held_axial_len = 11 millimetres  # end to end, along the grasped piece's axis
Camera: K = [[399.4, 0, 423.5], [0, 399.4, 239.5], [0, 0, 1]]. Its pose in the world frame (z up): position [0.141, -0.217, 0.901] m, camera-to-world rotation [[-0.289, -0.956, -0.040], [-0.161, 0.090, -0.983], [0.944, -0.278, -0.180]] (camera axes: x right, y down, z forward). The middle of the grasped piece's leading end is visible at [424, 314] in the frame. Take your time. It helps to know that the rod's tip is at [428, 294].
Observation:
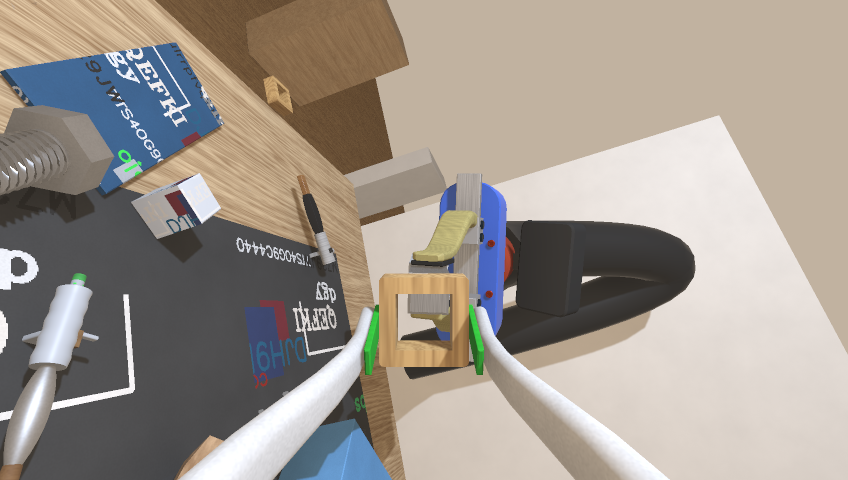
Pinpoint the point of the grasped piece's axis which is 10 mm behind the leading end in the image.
[424, 321]
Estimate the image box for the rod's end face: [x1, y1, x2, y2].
[409, 275, 447, 312]
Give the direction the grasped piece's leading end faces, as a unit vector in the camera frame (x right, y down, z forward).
[0.00, -0.04, 1.00]
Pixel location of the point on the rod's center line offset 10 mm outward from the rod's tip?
[428, 298]
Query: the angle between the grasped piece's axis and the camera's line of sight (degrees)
13°
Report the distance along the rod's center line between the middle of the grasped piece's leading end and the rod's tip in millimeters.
Unclear from nearly end-on: roughly 21 to 38 mm. A side view would settle it.
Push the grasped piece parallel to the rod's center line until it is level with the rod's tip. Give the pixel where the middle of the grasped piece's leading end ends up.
[424, 299]
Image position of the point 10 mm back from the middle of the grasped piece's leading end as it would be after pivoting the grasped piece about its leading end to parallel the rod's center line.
[424, 321]
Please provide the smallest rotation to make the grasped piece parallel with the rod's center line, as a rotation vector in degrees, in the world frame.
[0, 0, 0]
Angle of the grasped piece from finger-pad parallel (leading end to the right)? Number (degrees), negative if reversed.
0
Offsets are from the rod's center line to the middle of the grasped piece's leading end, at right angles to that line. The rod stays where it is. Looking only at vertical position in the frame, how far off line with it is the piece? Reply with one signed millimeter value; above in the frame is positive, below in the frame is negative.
-2.0 mm
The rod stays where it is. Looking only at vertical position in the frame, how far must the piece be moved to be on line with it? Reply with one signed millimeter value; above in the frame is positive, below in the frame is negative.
+2.0 mm
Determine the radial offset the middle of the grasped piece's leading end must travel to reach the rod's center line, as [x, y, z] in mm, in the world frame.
[1.3, -0.4, 2.3]
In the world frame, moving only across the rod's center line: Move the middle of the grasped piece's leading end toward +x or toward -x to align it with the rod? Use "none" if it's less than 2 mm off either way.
none
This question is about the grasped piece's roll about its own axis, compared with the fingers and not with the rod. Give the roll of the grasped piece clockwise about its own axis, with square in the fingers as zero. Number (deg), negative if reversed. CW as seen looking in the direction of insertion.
0
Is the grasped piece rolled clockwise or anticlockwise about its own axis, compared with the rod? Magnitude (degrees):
Anticlockwise, 2°
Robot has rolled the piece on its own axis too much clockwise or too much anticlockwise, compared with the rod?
anticlockwise
